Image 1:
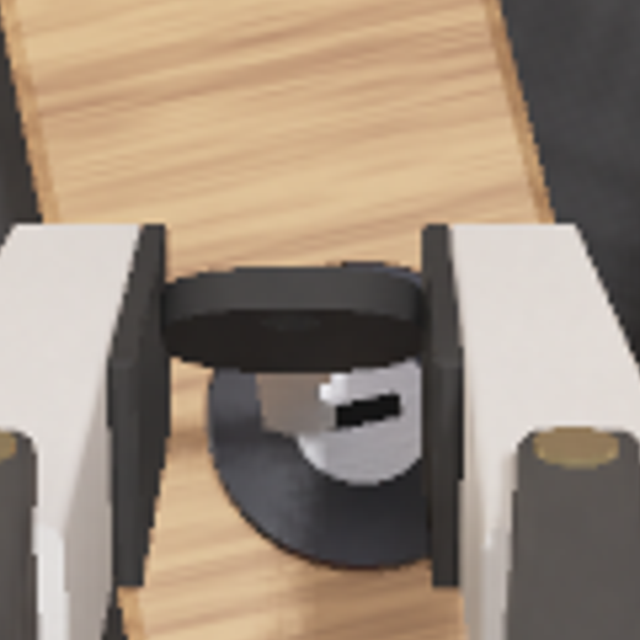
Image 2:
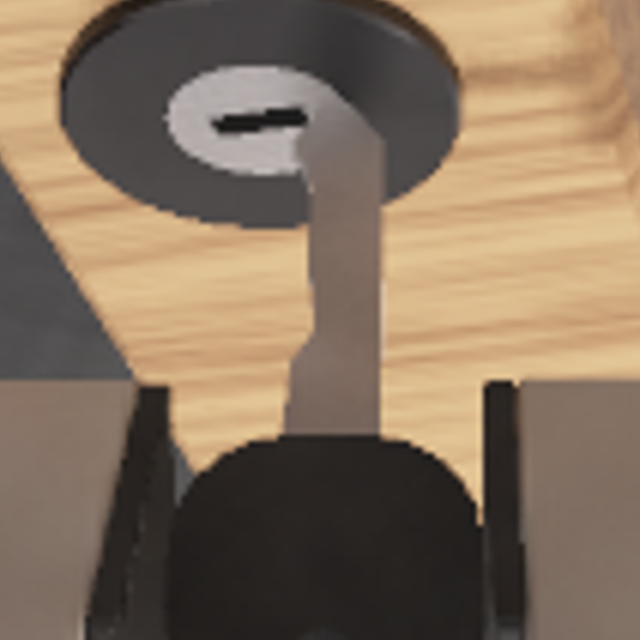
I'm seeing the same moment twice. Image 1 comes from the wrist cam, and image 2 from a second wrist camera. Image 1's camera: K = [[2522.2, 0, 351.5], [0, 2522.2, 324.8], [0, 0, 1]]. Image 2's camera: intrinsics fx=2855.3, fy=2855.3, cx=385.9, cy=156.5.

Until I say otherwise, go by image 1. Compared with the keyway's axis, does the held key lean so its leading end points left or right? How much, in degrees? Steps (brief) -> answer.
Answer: Leading end at (302, 423)
30 mm back along its center line: (294, 337)
If it were straight, that would be at (294, 337)
The difference has a component of 0.0 px right
At about 13.74 px/mm, that's 0.0 / 13.74 = 0.0 mm
Its tail end leans asin(0.0 / 30) = 0° that way
Answer: 0°
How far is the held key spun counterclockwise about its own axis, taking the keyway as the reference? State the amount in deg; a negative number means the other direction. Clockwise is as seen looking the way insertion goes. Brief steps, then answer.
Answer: Across its leading end, its midline runs from (291, 423) to (313, 423)
Matched to the keyway, that would run from (291, 426) to (313, 421)
So it's rolled about 13° clockwise
Answer: -13
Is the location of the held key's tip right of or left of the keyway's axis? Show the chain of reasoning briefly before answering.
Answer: Leading end at (302, 423), keyway at (363, 412)
Gap along the axis ≈ 0.2 mm
Pushed straight in, it lands at (302, 424)
Its miss has a component of 60.8 px left
Scale that way ≈ 11.84 px/mm
Offset = 60.8 / 11.84 = 5.1 mm
Answer: left
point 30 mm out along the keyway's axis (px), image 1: (365, 323)
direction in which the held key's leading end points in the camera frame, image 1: [0.00, 0.25, 0.97]
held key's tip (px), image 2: (336, 112)
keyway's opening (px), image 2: (259, 120)
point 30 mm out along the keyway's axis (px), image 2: (242, 526)
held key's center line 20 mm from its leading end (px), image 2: (330, 375)
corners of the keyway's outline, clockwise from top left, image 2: (207, 117), (302, 104), (311, 123), (217, 136)
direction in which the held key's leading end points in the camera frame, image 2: [0.01, -0.82, 0.57]
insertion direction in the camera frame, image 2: [0.01, -0.82, 0.57]
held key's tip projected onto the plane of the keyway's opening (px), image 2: (336, 111)
